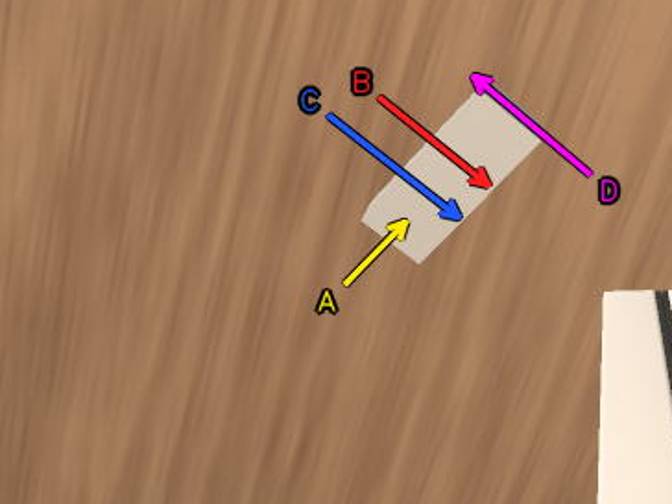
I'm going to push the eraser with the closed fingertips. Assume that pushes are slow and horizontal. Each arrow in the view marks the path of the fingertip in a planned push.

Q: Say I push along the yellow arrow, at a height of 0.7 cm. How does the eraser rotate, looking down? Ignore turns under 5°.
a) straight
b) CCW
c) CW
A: a
